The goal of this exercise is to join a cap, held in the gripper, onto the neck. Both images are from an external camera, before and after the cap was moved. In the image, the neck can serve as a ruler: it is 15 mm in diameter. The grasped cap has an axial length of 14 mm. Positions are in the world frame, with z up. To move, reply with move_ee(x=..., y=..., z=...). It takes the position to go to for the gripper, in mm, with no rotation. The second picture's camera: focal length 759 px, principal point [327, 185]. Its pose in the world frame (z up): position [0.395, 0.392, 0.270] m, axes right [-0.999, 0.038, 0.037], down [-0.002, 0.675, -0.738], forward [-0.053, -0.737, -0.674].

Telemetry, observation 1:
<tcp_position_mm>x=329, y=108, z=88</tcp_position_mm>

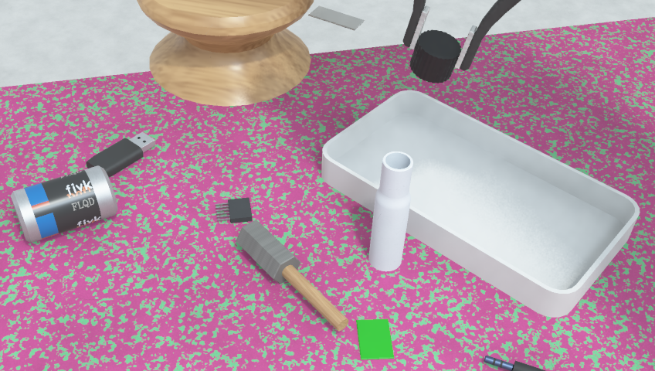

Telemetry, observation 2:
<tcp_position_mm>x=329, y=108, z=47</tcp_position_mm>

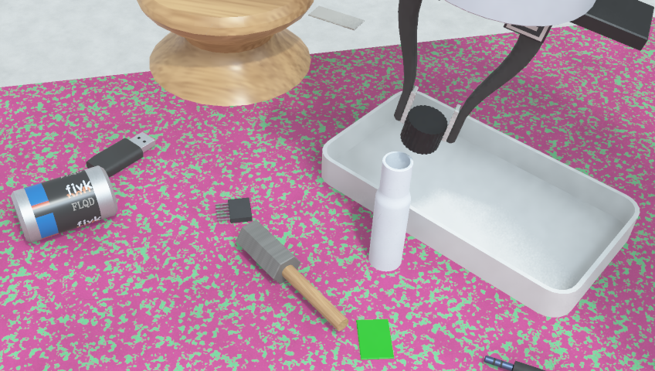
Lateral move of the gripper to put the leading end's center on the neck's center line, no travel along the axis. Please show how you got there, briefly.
Now at x=329, y=108, z=47
Move by x=10, y=7, z=0
x: 329 + 10 = 339
y: 108 + 7 = 115
z: 47 + 0 = 47
Answer: move_ee(x=339, y=115, z=47)
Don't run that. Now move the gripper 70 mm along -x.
move_ee(x=259, y=108, z=47)
